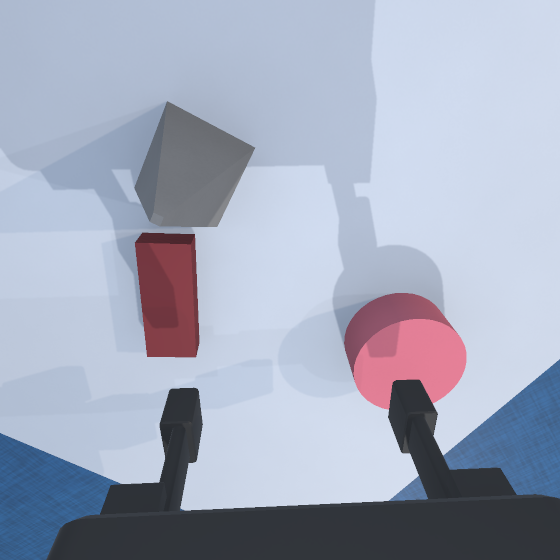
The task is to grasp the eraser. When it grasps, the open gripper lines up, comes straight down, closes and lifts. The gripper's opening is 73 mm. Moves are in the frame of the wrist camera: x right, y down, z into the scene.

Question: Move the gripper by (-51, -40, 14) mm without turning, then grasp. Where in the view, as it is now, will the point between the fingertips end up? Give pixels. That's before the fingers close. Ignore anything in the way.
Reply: (173, 297)

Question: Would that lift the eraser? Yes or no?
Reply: Yes

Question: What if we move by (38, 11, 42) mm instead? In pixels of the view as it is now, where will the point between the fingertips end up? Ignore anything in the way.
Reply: (372, 401)

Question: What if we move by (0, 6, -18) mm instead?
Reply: (298, 437)

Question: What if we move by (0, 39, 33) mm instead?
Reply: (293, 466)
